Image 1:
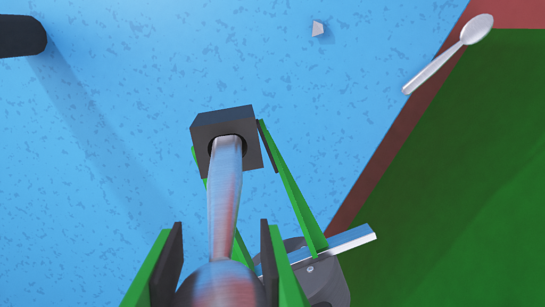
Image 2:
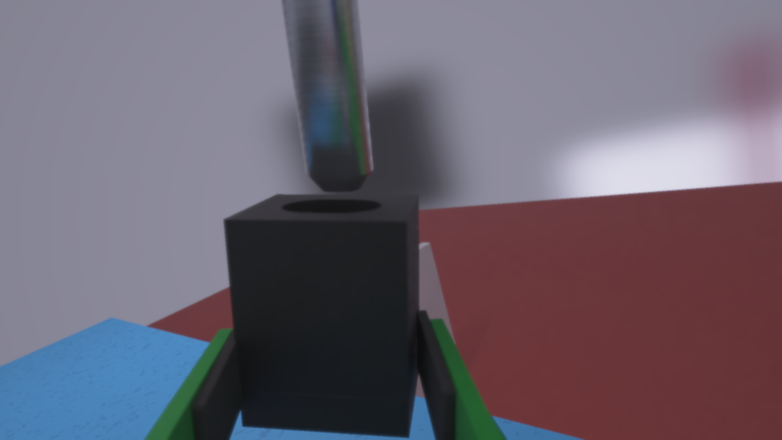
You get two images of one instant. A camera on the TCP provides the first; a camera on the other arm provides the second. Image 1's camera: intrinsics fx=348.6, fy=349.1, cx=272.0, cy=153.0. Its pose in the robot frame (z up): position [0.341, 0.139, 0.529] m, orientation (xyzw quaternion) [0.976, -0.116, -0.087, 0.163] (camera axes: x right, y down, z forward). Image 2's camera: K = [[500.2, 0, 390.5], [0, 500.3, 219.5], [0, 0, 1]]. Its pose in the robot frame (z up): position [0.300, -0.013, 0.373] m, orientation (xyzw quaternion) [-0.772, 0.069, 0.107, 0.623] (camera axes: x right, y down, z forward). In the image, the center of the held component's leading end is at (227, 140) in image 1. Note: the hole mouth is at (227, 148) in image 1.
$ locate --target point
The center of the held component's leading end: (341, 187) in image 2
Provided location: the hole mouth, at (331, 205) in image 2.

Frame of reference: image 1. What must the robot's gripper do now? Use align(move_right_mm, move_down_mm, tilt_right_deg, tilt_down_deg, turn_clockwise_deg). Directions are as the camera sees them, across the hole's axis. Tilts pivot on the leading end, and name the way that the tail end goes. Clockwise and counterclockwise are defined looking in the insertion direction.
align(-0.2, 5.2, 0, -10, -3)
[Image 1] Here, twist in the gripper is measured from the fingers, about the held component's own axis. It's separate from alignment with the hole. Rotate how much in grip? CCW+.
-7°
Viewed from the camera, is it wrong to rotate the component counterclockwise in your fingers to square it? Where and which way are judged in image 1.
Yes
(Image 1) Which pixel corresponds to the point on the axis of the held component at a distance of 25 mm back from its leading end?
(226, 163)
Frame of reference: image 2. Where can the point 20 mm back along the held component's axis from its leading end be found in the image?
(330, 96)
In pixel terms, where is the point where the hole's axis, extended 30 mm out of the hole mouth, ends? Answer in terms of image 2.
(325, 58)
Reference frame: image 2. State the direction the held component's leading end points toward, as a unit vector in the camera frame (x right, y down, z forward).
[0.07, 0.92, 0.38]
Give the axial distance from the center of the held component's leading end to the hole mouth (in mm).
3
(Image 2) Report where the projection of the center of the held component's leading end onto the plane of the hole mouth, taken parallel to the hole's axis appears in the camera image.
(342, 201)
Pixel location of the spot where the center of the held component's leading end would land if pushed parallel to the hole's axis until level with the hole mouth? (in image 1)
(227, 138)
